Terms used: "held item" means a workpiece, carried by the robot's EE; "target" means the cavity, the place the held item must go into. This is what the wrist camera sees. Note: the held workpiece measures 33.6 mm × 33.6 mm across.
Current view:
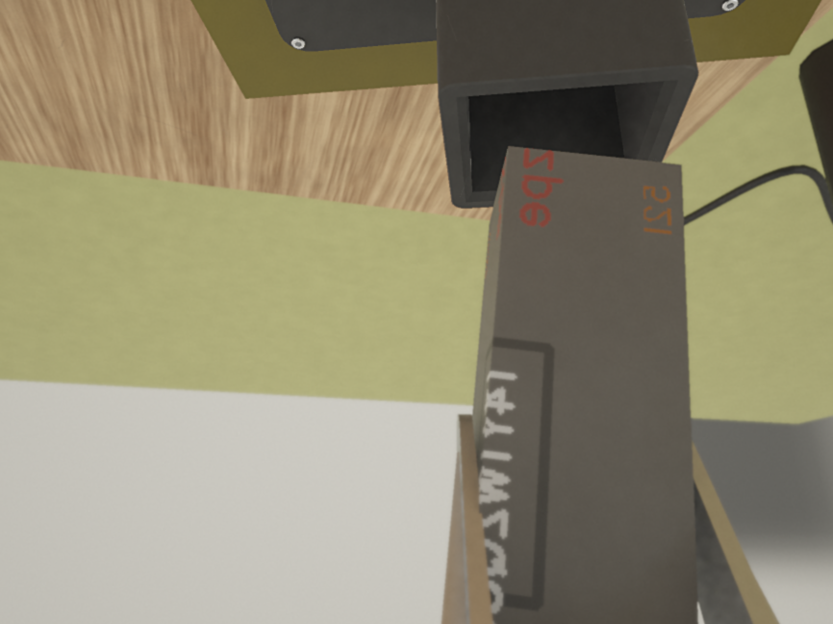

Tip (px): (574, 197)
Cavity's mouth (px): (556, 150)
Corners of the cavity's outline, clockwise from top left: (466, 102), (666, 87), (629, 189), (472, 198)
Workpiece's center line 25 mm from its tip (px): (570, 304)
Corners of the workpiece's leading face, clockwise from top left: (508, 145), (681, 164), (627, 239), (488, 224)
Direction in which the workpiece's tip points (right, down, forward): [0.12, -0.92, 0.37]
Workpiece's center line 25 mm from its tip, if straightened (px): (585, 304)
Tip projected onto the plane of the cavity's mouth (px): (567, 130)
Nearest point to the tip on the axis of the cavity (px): (562, 215)

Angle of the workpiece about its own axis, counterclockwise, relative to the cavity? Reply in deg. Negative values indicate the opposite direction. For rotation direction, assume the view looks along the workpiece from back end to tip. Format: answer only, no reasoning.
-7

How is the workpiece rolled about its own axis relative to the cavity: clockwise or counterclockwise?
Clockwise

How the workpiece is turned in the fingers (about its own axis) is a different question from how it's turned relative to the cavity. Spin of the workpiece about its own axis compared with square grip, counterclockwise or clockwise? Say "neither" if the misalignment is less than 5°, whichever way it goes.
neither

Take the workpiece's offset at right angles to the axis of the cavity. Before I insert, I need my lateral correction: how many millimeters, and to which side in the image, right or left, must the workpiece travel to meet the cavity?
2.9 mm, left

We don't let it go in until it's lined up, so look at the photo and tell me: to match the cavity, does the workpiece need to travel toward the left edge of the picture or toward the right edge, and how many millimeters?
Toward the left edge, 2.9 mm

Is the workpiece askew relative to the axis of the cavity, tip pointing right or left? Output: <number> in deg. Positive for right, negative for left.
7

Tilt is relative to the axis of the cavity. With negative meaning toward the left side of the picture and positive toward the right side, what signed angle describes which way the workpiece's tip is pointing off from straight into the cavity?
+7°

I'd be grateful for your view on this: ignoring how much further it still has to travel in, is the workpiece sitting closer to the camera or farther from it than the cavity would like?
closer

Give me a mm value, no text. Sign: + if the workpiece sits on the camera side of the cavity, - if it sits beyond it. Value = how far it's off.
7.5

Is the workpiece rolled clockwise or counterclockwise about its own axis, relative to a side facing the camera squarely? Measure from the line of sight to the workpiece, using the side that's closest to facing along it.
Clockwise
